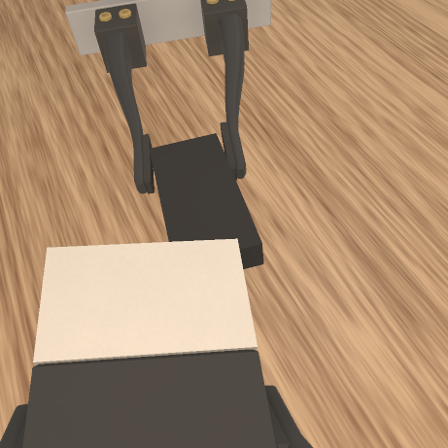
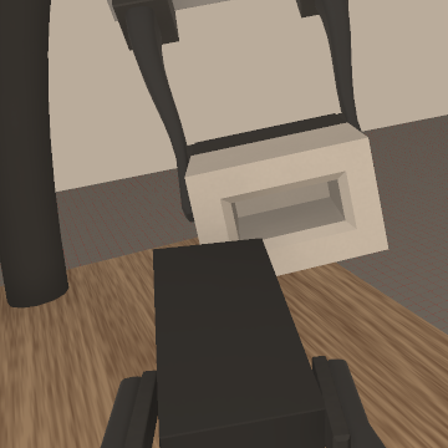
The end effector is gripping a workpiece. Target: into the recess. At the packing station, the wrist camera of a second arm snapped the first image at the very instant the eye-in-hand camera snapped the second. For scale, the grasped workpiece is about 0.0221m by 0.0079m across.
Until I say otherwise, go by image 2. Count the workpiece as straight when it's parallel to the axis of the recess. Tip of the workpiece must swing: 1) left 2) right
2
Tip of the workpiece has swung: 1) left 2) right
1
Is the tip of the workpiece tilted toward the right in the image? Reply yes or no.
no
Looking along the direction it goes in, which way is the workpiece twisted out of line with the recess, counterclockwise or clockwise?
It's twisted 10° clockwise out of line.
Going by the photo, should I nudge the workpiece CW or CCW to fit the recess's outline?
Nudge it 10° CCW.
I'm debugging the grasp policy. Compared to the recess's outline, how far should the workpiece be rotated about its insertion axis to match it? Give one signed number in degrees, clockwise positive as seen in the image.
-10°
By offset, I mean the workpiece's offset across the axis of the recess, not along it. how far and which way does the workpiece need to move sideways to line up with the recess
18 mm right
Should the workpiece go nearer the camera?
Yes
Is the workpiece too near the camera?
No
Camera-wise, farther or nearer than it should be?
Farther
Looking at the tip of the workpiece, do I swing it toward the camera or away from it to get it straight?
Away
